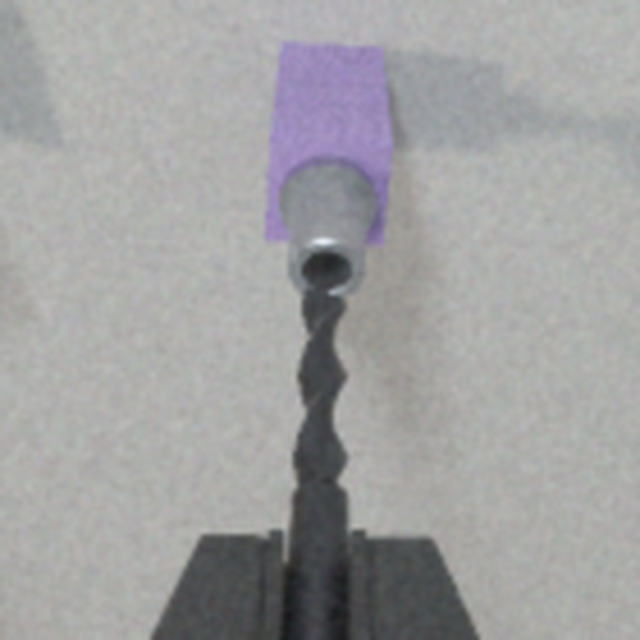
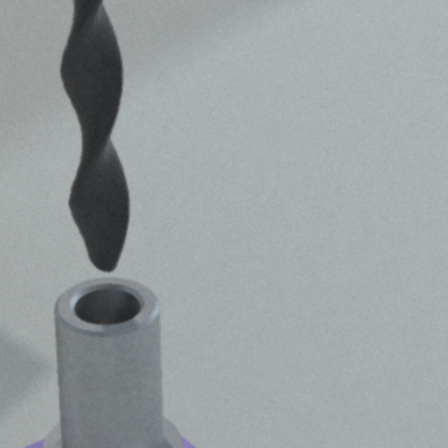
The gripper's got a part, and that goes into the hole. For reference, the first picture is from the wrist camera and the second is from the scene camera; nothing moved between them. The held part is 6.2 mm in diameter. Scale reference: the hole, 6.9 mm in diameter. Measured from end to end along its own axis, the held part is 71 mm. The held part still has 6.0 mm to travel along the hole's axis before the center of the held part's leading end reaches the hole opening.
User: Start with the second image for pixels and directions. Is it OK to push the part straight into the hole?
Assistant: Yes. It's lined up and straight, so guide it straight in.
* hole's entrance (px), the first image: (326, 272)
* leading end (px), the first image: (325, 297)
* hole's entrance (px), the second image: (107, 304)
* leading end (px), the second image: (102, 256)
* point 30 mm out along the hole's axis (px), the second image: (96, 53)
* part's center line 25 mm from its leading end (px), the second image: (90, 45)
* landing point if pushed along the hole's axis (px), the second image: (104, 304)
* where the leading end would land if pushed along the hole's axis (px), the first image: (325, 273)
